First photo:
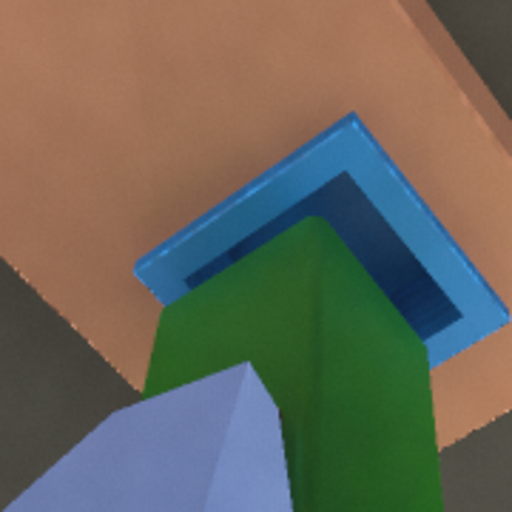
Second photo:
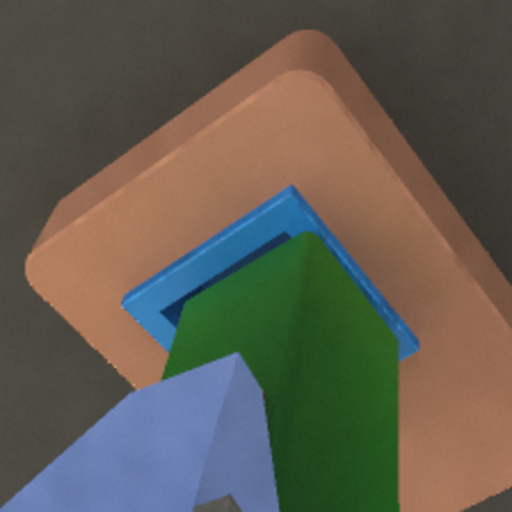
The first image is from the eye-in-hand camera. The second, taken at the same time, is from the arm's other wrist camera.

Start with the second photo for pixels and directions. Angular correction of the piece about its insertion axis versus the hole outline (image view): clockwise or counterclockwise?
counterclockwise

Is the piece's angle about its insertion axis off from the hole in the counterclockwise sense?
No.

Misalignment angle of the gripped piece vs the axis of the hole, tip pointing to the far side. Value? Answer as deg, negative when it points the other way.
0

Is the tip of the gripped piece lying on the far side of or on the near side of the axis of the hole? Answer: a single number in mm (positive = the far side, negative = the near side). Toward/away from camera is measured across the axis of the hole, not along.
-4.4
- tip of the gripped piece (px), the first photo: (295, 335)
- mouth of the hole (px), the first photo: (325, 298)
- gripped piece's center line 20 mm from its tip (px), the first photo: (291, 412)
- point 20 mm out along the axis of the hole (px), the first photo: (322, 372)
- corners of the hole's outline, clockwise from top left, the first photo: (182, 280), (345, 169), (464, 316), (306, 412)
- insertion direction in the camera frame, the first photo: [-0.03, -0.56, 0.83]
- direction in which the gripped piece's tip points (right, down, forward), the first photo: [-0.03, -0.56, 0.83]
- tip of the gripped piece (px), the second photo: (292, 326)
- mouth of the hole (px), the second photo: (271, 328)
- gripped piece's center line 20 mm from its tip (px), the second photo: (282, 390)
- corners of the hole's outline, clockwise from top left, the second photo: (159, 311), (285, 230), (381, 345), (258, 415)
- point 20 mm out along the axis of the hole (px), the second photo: (260, 391)
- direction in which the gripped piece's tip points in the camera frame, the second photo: [0.03, -0.58, 0.81]
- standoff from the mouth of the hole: 4.5 mm
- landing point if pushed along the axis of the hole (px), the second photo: (293, 312)
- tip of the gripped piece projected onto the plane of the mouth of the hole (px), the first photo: (296, 319)

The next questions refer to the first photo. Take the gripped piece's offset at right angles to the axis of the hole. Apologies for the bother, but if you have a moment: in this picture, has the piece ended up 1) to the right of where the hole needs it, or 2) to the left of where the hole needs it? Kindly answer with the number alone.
2

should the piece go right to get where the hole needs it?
yes
